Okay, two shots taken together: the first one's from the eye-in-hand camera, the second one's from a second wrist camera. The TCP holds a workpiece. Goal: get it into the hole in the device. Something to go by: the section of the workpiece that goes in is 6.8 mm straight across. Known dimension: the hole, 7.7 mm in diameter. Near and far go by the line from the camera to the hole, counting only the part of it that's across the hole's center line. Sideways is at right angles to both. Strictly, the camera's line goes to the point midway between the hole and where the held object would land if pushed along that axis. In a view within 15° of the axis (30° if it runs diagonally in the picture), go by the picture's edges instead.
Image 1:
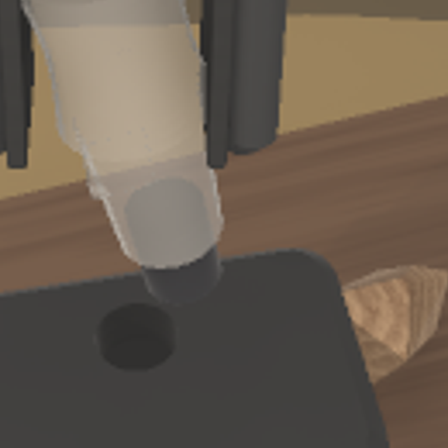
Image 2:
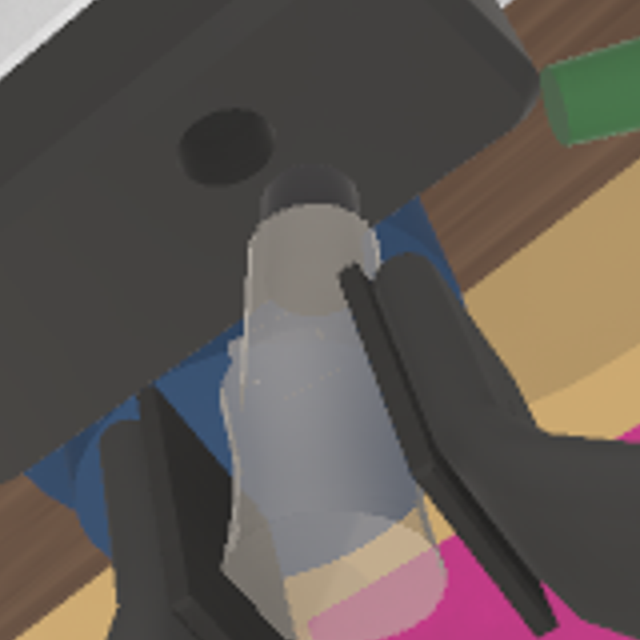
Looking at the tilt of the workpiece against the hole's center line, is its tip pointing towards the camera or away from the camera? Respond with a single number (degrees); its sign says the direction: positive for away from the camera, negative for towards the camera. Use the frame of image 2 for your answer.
5

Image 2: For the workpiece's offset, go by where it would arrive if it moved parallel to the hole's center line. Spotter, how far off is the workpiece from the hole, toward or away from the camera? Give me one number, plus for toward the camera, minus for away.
+0.9 mm

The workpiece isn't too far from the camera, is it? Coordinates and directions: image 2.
No, it isn't.

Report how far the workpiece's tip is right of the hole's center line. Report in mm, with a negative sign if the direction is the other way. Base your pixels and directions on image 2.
4.6

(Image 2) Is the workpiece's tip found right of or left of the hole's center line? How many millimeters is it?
4.6 mm right
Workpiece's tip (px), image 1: x=184, y=277
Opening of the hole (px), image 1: x=136, y=336
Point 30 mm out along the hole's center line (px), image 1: x=118, y=111
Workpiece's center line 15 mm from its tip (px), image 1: x=148, y=149
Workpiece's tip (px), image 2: x=309, y=197
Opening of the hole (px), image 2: x=226, y=148
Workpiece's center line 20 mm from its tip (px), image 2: x=321, y=401
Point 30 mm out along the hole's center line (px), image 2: x=325, y=442
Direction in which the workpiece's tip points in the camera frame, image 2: [0.11, -0.69, 0.72]
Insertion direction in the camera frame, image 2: [-0.10, -0.69, 0.72]
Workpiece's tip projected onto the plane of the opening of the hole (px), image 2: x=280, y=119
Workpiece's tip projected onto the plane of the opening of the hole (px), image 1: x=186, y=337

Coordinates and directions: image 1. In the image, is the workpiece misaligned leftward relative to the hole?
No

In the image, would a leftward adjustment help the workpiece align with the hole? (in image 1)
Yes
